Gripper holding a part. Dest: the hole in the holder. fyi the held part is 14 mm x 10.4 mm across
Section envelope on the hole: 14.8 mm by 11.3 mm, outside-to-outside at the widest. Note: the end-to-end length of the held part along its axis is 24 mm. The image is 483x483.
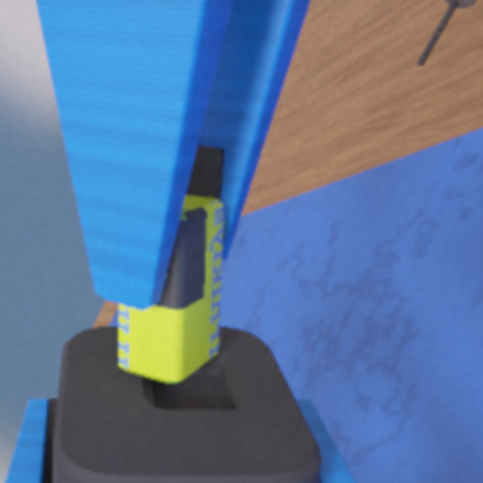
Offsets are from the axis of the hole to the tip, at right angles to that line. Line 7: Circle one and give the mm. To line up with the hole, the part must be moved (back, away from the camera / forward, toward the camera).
Forward, toward the camera, 2.5 mm

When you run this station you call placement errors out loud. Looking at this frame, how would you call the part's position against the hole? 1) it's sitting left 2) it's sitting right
1

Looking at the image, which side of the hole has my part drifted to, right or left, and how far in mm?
Left, 3.2 mm

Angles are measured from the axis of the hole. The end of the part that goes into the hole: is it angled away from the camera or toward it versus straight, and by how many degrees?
Toward the camera, 4.5°

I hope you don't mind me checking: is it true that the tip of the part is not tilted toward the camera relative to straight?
No

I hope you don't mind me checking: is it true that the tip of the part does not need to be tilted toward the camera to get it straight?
Yes

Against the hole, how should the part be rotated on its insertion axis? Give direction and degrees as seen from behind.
Anticlockwise 34.5°

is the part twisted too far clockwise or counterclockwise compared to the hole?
clockwise
